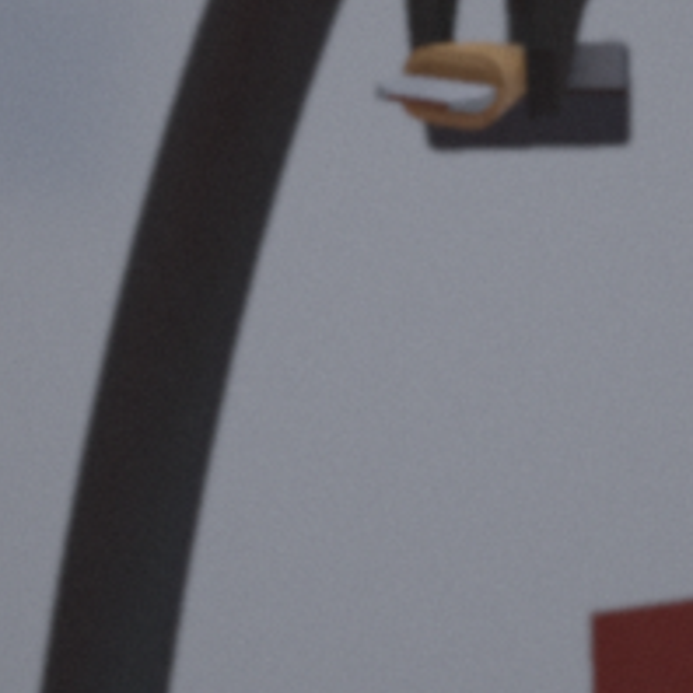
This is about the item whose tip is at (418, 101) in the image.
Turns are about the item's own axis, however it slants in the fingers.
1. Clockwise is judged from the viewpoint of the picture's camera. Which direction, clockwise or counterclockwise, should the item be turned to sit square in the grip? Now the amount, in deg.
10° counterclockwise
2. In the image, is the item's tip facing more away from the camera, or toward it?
toward
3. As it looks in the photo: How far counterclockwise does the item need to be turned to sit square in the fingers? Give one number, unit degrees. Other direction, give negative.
+10
